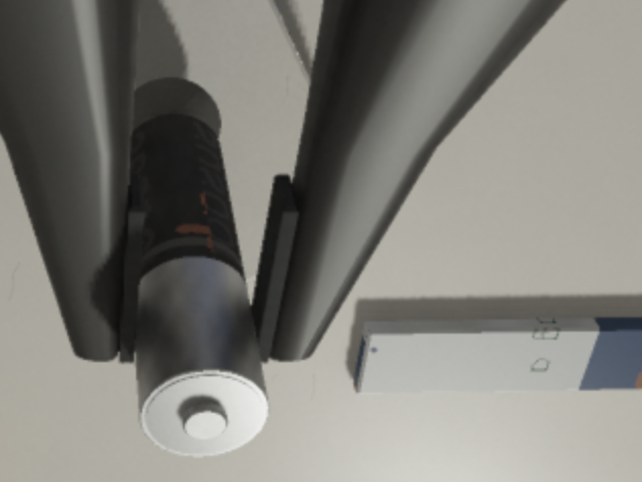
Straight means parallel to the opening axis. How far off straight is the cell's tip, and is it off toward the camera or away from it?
8°, toward the camera
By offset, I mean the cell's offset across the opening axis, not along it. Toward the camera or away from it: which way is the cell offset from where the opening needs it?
Away
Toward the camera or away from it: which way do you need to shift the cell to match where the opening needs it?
Toward
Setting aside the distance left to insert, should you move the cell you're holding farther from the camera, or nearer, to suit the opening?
Nearer
